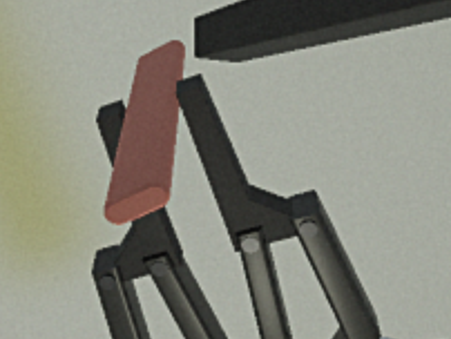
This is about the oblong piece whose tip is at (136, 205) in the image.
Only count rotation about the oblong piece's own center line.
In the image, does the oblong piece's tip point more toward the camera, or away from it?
toward
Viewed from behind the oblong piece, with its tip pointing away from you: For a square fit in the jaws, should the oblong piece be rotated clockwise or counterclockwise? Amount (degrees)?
counterclockwise, 9°
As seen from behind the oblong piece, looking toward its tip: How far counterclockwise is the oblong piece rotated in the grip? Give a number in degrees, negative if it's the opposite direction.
-9
